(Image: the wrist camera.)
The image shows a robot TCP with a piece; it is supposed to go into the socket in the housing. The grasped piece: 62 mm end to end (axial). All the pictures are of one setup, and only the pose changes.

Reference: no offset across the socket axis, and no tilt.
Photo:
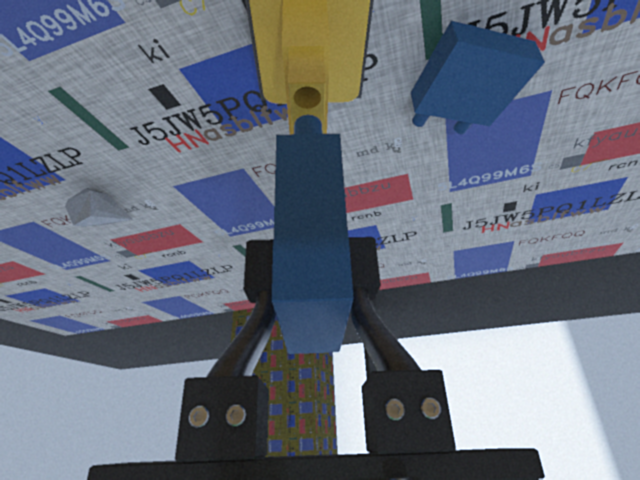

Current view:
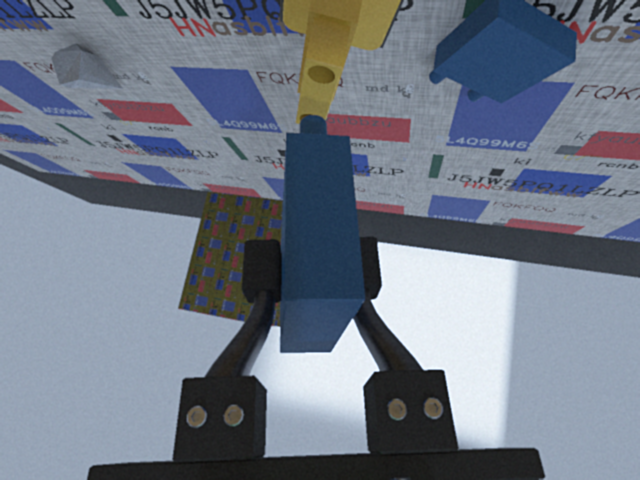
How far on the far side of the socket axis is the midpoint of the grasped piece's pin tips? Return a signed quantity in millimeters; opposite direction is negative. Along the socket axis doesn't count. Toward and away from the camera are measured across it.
-1.4
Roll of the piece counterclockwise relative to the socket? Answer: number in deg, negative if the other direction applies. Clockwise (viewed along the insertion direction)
3
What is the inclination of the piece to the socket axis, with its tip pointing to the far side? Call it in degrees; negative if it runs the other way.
18
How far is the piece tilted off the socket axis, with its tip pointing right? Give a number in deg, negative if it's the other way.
-10
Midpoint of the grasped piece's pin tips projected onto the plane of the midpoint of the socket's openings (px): (320, 98)
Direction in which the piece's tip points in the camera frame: [-0.03, -0.88, 0.47]

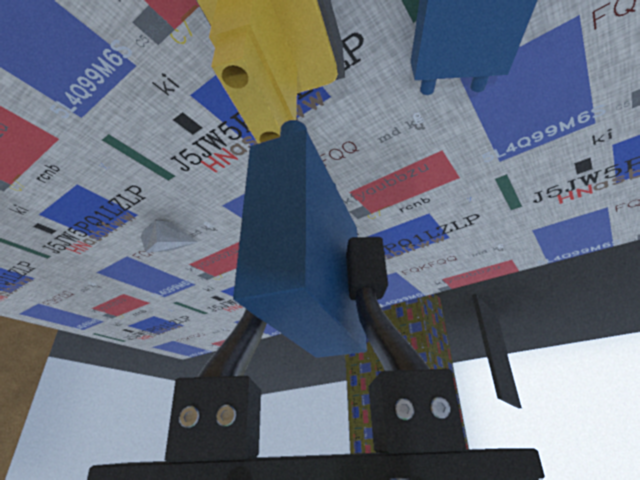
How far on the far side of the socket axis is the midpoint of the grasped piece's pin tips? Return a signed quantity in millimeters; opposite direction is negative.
0.7
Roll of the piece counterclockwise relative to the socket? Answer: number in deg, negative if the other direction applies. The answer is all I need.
3
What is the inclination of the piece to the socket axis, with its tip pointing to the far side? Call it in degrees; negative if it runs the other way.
0
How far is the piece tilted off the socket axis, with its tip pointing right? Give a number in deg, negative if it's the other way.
0
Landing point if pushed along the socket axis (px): (310, 117)
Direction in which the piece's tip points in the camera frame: [-0.02, -0.85, 0.53]

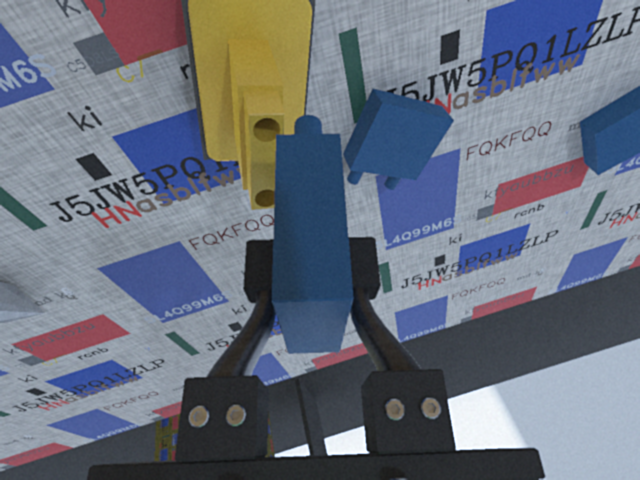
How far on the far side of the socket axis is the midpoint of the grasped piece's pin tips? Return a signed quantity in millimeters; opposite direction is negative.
-3.4
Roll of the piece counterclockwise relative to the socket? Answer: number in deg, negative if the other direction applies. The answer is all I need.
7
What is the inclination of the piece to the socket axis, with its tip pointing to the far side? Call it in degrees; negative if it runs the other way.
-11
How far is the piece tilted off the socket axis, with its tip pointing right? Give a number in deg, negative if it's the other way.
13
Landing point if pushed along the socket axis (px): (306, 147)
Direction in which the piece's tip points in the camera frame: [-0.03, -0.88, 0.47]

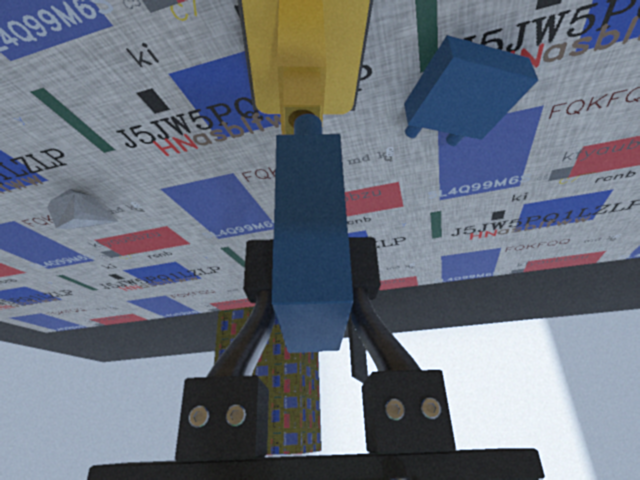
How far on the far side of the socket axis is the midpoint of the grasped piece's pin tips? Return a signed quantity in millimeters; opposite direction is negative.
-2.0
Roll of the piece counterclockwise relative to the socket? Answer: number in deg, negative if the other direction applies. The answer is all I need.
2
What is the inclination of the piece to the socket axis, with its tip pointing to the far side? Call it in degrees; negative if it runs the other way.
0
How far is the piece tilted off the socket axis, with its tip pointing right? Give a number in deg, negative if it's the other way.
0
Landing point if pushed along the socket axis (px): (308, 147)
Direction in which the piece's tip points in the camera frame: [-0.03, -0.89, 0.46]
